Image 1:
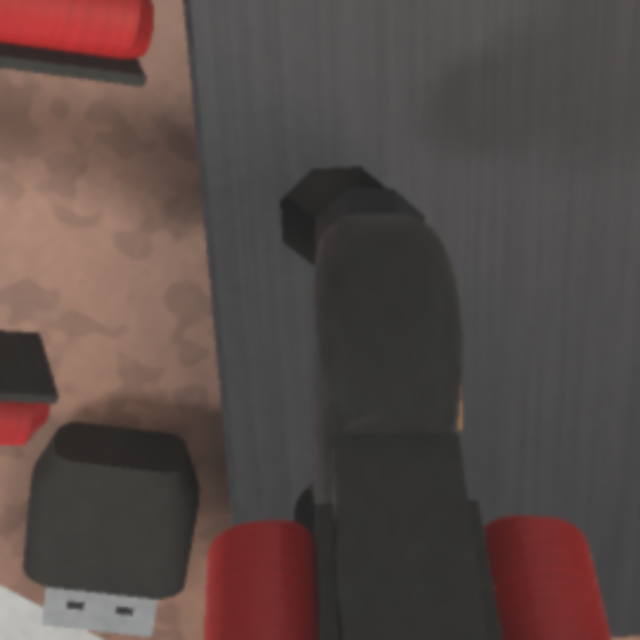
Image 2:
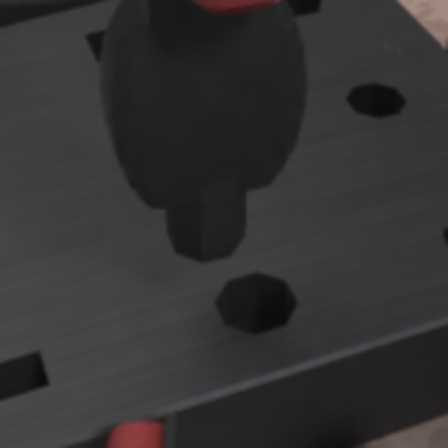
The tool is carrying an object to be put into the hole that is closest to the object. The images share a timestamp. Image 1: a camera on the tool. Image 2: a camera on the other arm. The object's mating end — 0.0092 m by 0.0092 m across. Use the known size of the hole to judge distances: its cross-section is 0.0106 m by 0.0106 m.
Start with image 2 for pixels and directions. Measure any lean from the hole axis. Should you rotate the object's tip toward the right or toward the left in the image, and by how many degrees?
Toward the right, 2°
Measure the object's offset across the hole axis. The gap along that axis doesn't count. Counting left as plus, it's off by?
6.1 mm
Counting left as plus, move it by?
-6.1 mm
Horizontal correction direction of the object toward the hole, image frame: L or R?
R
